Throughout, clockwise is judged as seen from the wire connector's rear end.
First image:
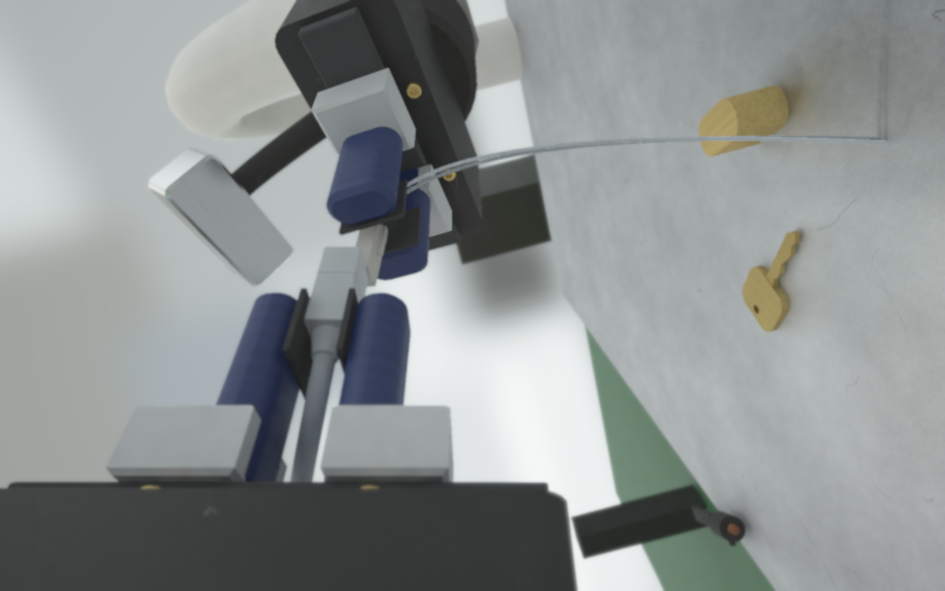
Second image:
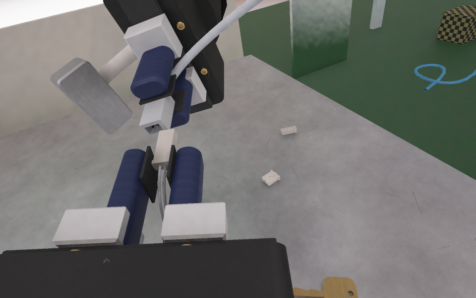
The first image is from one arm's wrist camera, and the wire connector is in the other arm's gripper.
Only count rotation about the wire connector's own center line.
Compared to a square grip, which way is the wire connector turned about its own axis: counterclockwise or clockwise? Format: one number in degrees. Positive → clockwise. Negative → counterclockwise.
-9.8

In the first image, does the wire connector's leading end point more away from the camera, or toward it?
Toward
